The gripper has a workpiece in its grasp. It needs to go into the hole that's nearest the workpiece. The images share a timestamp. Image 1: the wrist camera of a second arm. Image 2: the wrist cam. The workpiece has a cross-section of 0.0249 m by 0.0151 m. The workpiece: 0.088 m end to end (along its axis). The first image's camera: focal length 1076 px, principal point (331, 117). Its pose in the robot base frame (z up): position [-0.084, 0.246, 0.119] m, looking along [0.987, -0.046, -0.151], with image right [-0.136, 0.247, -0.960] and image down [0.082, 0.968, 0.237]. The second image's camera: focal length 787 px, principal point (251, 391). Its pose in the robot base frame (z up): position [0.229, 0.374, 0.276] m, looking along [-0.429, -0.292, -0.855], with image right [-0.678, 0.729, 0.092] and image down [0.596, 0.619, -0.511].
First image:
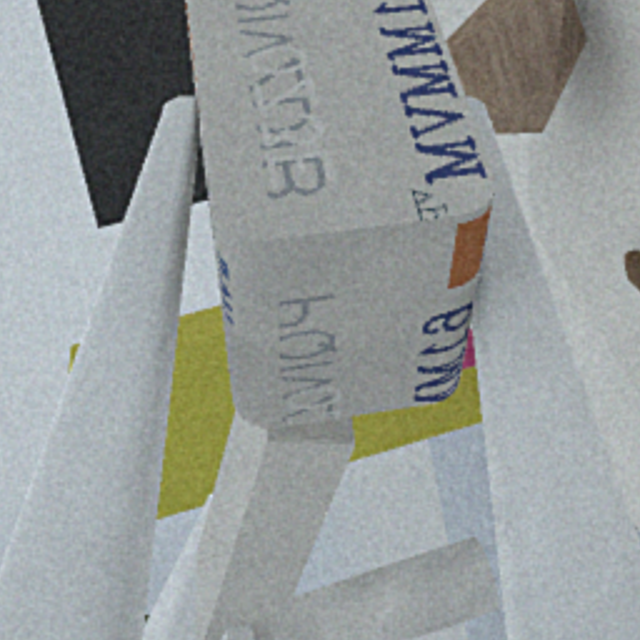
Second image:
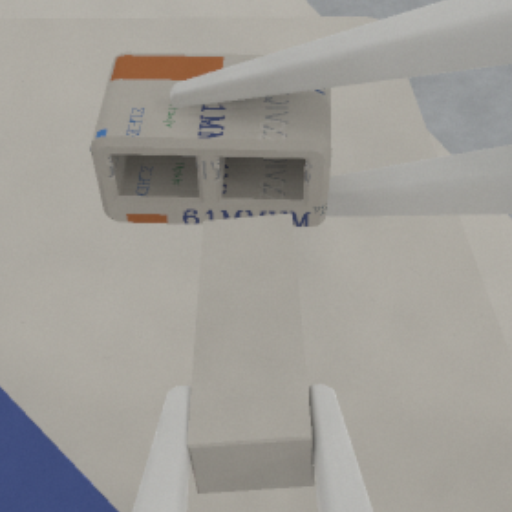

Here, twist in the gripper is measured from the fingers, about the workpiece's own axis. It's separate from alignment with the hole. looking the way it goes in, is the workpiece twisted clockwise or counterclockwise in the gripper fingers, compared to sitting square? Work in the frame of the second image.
counterclockwise
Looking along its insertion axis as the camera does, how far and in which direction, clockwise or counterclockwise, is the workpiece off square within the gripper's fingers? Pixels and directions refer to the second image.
It's 4.9° counterclockwise off square in the fingers.
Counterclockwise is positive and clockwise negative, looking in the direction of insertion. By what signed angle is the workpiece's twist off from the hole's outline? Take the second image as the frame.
+4.9°
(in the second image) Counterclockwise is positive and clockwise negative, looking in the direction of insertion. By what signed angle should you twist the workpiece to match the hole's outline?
-4.9°
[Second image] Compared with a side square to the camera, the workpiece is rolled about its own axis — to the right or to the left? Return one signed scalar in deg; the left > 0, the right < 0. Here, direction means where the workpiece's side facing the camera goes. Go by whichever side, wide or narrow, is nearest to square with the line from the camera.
4.8
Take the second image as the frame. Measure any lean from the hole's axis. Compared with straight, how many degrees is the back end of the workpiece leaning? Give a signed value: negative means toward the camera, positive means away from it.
-12.7°
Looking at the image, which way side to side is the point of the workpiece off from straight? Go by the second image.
Left
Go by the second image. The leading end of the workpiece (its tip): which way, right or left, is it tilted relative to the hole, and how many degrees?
Left, 2.7°
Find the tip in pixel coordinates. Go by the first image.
(306, 379)
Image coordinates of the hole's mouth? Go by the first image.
(310, 307)
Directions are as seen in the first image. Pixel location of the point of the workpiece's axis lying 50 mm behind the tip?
(257, 523)
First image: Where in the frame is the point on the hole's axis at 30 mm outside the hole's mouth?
(311, 403)
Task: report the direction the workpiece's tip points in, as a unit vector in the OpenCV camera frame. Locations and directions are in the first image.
[0.22, -0.74, -0.63]
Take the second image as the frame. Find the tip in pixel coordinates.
(249, 239)
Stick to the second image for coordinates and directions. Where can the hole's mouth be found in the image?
(261, 182)
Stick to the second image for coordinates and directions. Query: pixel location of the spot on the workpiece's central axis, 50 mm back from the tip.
(251, 350)
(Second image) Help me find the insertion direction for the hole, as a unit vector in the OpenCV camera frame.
[0.05, -0.82, 0.57]
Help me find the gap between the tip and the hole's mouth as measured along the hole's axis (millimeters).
25 mm
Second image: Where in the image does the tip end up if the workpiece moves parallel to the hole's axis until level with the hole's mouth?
(254, 180)
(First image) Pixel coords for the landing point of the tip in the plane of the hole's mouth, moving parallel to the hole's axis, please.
(305, 295)
